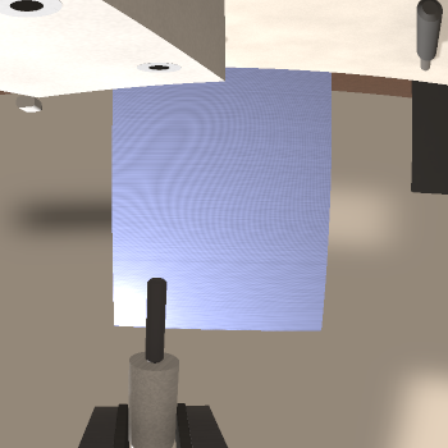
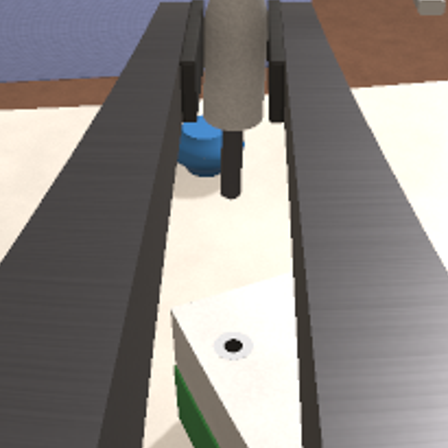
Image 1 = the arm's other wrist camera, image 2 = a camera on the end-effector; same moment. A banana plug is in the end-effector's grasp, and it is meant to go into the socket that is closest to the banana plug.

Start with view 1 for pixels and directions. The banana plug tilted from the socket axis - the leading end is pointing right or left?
Right
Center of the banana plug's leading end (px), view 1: [157, 279]
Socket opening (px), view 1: [159, 67]
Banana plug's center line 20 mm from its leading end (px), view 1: [153, 369]
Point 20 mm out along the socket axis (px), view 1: [158, 167]
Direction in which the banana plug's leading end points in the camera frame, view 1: [0.05, -0.99, -0.15]
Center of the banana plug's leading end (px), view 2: [230, 195]
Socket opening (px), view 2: [233, 345]
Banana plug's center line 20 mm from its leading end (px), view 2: [233, 105]
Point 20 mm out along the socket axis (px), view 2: [231, 282]
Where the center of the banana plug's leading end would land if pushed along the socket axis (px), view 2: [233, 344]
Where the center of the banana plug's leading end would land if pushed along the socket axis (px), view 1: [158, 68]
